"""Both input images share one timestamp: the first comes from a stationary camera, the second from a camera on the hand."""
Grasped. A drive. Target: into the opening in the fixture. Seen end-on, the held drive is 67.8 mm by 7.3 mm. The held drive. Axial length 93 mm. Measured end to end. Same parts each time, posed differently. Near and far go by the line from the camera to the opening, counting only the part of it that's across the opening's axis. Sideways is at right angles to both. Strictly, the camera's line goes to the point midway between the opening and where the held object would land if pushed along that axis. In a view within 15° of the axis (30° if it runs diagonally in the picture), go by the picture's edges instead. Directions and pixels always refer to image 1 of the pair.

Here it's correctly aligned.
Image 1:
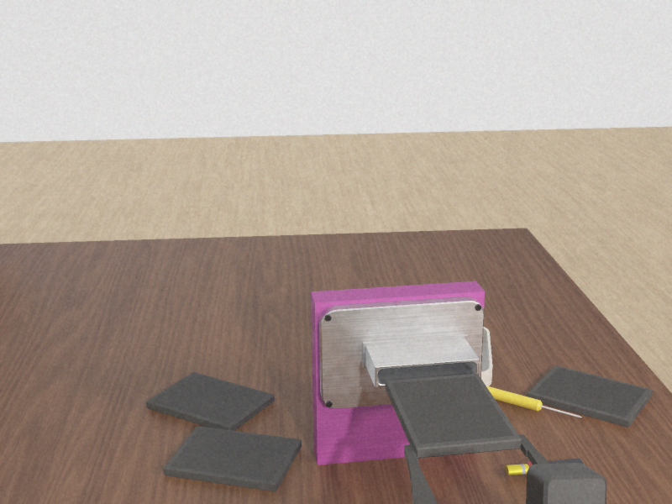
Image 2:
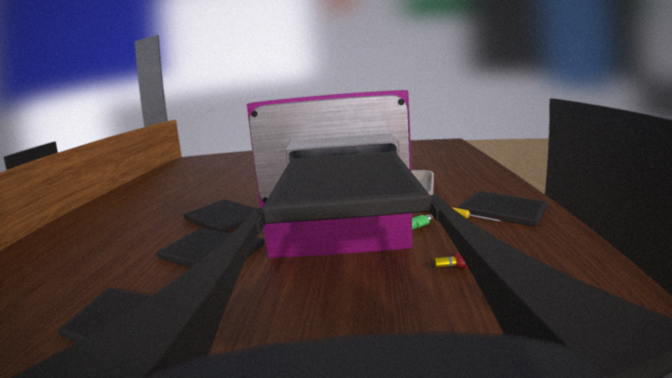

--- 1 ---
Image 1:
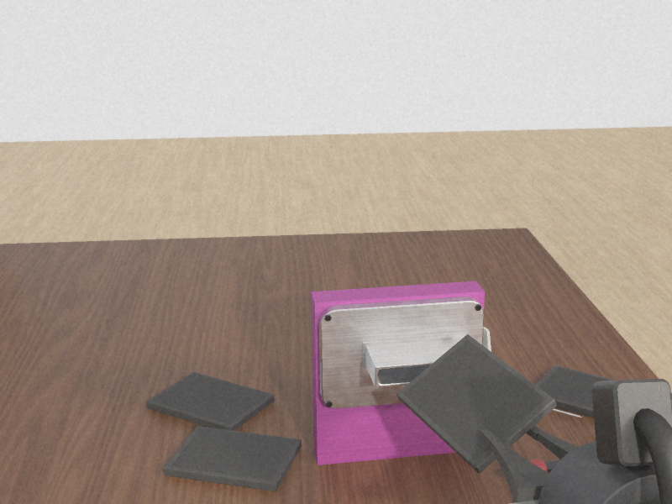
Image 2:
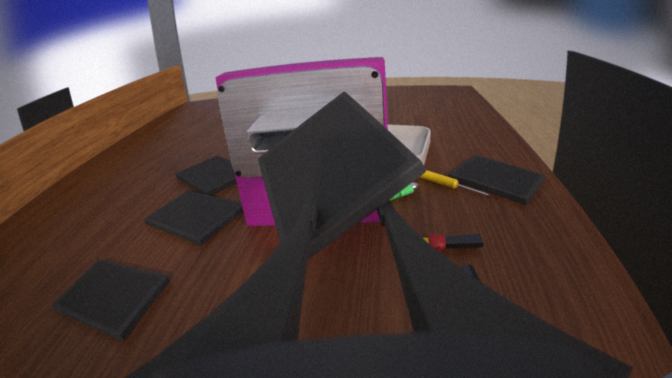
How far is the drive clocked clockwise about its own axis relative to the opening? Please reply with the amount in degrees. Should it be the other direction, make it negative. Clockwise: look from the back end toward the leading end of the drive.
-29
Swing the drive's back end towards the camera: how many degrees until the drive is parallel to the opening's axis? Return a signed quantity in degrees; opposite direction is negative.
16
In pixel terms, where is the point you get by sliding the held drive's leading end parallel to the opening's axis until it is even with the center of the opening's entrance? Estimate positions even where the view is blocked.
(430, 360)
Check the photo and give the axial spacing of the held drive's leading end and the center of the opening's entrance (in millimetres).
9

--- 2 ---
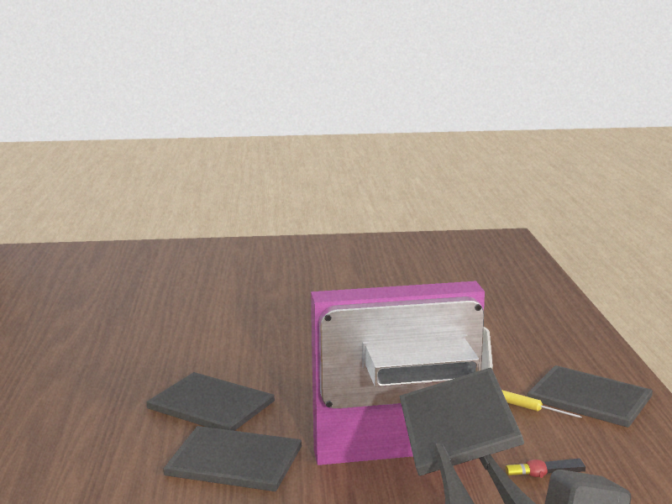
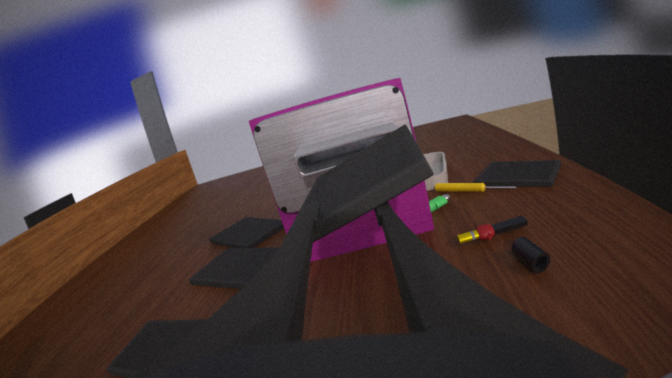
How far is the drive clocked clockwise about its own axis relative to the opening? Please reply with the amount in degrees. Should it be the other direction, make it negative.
-18
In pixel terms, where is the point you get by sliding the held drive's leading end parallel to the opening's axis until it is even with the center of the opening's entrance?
(439, 372)
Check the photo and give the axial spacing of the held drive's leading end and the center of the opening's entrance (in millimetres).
20

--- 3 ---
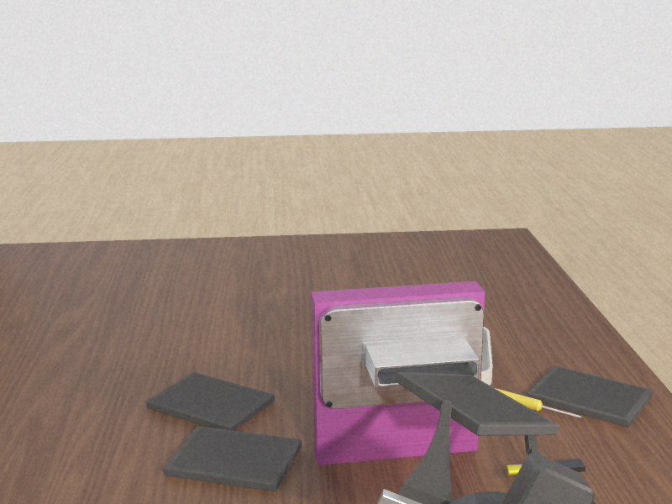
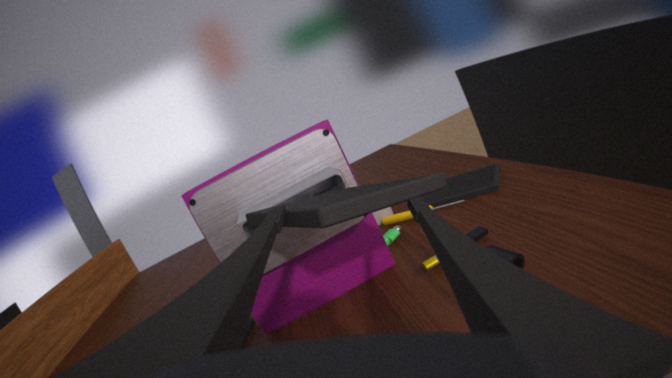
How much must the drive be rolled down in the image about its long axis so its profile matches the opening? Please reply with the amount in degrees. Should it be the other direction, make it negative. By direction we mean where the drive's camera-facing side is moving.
16
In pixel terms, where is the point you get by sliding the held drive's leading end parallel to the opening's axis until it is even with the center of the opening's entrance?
(429, 370)
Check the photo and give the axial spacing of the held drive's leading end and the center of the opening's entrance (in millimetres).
12

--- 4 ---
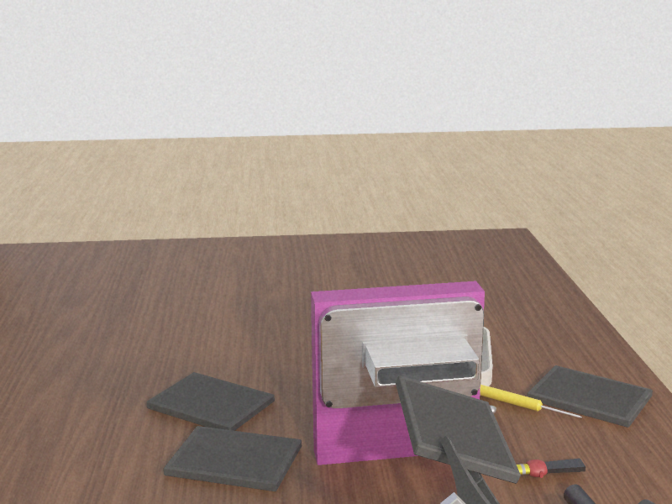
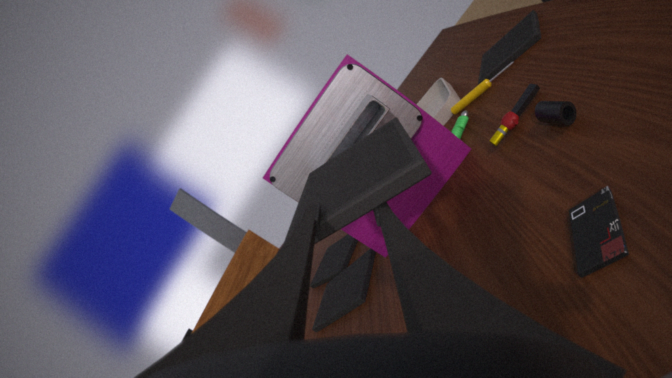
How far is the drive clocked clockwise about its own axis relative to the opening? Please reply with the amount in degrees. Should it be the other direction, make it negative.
20
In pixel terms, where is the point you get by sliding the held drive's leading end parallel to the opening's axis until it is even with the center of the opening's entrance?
(431, 373)
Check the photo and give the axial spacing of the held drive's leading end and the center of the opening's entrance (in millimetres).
30
